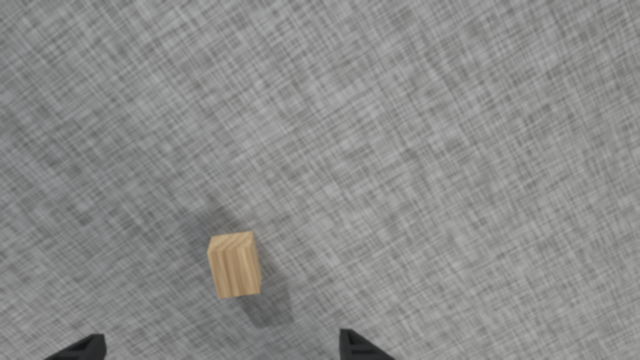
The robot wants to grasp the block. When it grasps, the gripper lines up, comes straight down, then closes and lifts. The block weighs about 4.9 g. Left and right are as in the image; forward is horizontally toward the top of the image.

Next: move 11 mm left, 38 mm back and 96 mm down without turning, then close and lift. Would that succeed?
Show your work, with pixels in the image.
Open fingertips: (162, 269) and (298, 267)
Their height above the table: 12 mm
Way in: clear.
The fingers overlap it by 3 mm from their tips.
Width at the pads: 21 mm
Once gripped, the pads press on it about 5° from head-on.
Weight: about 4.9 g
Center of mass: (235, 264), 0 mm horizontally from the middle of where it's gripped
The pads can hold that.
Answer: Yes

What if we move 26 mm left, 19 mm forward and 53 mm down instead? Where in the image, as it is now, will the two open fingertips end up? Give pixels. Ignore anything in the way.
(73, 200) and (256, 199)

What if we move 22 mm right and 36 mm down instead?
(204, 268) and (391, 266)
